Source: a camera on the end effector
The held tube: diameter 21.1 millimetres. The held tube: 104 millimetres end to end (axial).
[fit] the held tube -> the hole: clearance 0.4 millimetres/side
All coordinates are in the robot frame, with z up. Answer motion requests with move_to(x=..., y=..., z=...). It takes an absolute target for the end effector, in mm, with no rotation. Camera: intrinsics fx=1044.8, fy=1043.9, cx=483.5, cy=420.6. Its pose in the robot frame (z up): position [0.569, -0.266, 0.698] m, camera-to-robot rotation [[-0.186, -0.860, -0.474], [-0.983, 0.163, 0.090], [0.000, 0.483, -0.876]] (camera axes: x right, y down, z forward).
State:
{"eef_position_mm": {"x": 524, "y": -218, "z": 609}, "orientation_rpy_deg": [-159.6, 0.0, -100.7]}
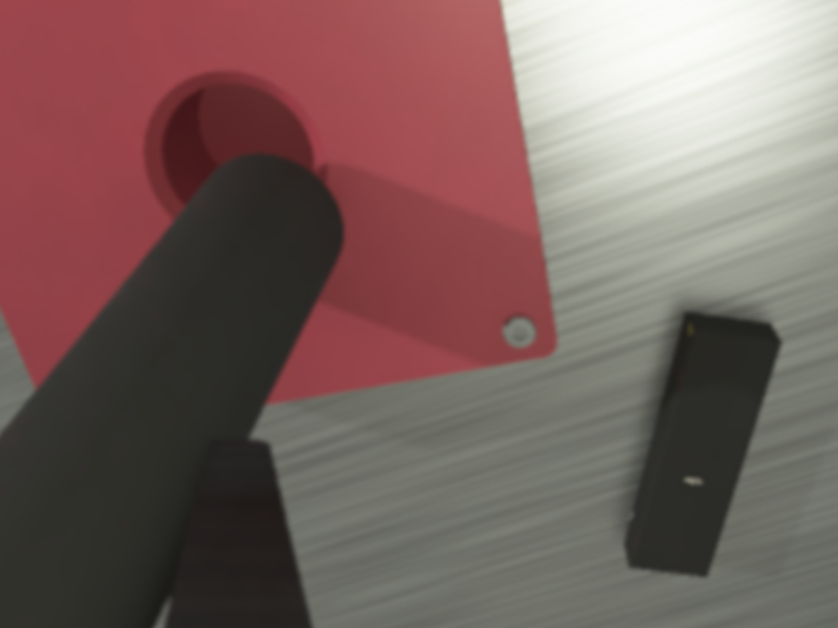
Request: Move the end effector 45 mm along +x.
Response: move_to(x=569, y=-218, z=609)
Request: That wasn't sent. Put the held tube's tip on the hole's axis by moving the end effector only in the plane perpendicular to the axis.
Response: move_to(x=532, y=-215, z=609)
